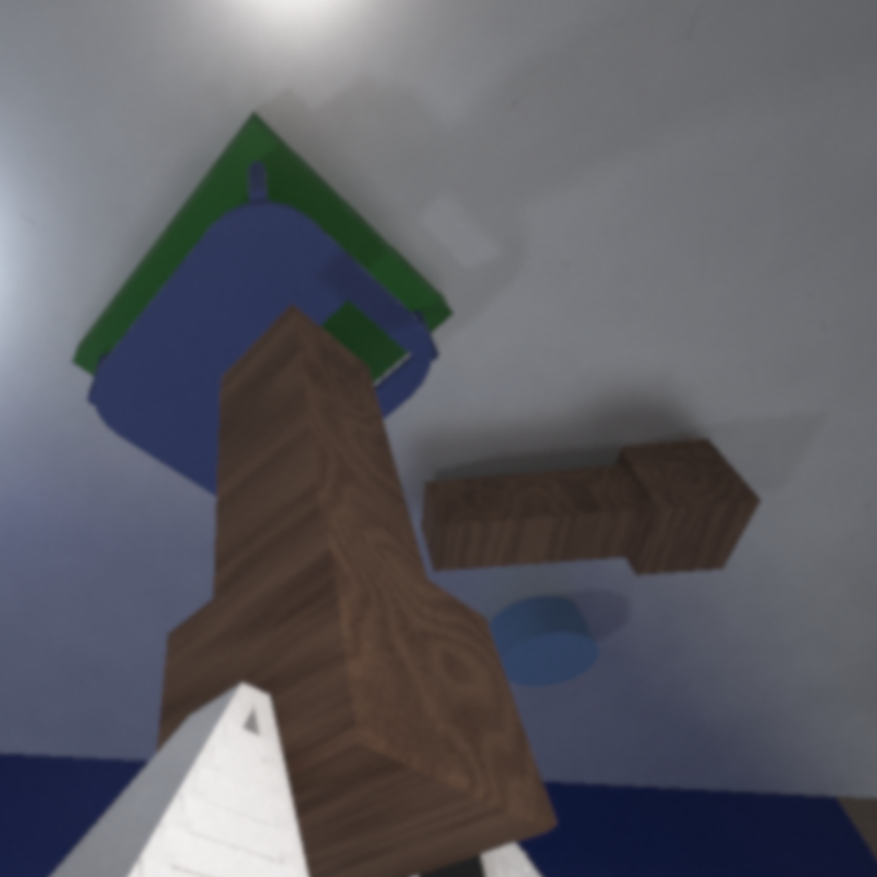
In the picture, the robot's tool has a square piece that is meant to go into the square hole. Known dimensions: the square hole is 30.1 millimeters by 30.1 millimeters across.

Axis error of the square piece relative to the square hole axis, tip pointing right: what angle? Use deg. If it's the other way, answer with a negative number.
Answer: 0
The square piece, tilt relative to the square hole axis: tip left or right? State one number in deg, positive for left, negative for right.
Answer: 0
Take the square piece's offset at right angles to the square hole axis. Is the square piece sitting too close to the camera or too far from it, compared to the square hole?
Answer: Too close
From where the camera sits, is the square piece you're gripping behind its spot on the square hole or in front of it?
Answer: In front
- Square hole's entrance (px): (345, 362)
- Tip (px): (294, 372)
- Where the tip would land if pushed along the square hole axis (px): (288, 317)
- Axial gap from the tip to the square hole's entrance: 31.5 mm
